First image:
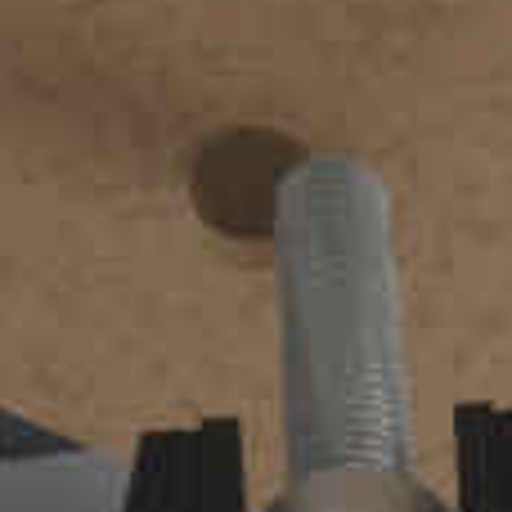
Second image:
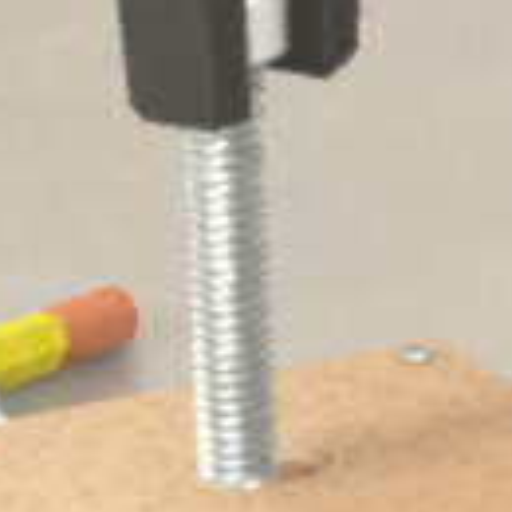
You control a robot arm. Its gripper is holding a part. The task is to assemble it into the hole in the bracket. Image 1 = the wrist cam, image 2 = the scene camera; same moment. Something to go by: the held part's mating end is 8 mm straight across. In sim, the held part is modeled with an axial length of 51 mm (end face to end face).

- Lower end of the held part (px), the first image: (330, 201)
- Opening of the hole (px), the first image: (246, 199)
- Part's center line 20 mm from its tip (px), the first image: (341, 345)
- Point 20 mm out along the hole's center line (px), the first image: (232, 348)
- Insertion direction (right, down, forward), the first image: [0.10, -0.40, 0.91]
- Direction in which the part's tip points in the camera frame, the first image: [0.04, -0.38, 0.92]
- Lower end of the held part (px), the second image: (239, 475)
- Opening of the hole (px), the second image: (275, 460)
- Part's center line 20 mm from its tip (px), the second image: (231, 285)
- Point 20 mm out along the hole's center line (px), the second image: (270, 268)
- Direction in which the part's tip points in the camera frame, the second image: [0.02, 0.94, 0.33]
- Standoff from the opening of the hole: 0.4 mm
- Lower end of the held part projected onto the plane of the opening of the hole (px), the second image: (239, 478)
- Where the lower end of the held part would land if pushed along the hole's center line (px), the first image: (330, 198)
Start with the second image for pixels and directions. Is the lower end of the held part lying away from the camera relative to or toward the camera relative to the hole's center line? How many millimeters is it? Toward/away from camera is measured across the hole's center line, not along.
4.7 mm toward
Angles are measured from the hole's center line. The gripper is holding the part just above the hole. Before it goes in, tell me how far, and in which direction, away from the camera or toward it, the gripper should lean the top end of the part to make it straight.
3 degrees, away from the camera
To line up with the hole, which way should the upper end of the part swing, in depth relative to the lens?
Away from the lens
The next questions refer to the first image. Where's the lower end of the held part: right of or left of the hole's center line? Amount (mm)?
5.9 mm right
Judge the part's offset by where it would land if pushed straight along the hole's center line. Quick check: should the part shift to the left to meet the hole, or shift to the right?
It should shift to the left.
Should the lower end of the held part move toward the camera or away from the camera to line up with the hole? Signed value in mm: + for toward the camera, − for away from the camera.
-0.5
